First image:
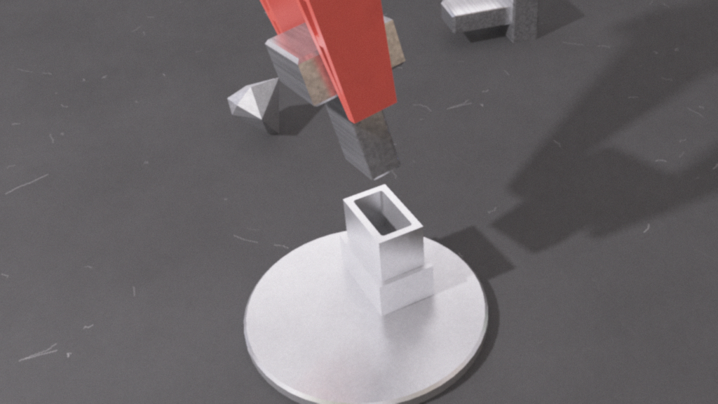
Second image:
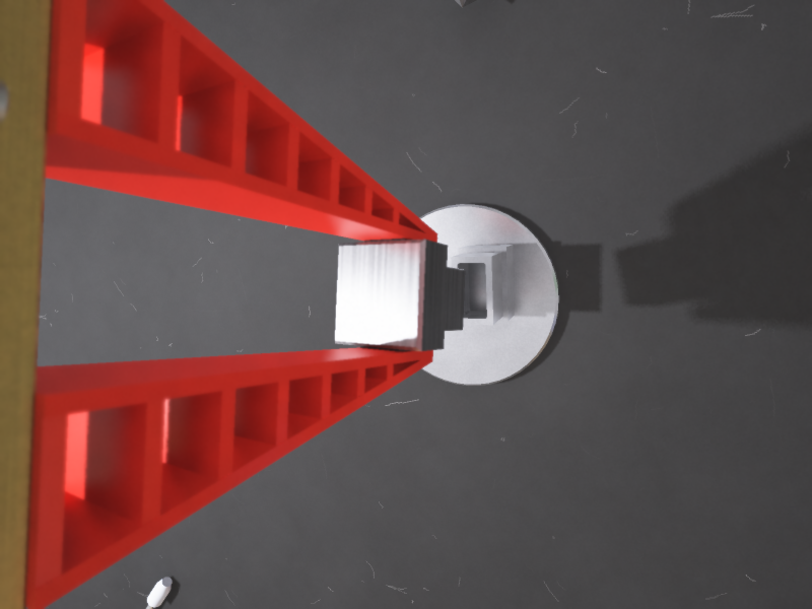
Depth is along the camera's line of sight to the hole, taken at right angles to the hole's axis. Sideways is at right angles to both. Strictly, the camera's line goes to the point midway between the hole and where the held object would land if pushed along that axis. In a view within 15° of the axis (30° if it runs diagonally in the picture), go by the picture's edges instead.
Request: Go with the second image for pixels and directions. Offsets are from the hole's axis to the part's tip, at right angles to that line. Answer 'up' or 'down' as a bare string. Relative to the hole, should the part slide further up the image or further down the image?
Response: down

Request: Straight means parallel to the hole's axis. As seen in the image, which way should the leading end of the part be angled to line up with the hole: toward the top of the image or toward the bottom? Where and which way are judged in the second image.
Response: top

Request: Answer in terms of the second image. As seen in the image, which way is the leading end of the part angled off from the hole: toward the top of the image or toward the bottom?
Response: bottom

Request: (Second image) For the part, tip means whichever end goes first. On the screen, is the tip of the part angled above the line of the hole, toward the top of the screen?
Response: No

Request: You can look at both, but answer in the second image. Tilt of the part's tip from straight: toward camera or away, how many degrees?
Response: Toward, 2°

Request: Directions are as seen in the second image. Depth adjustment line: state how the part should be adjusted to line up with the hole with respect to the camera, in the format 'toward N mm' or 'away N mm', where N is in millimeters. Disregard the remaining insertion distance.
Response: toward 1.3 mm

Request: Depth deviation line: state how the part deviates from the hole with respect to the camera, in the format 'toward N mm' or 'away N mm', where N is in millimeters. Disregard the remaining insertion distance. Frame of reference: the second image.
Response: away 1.3 mm
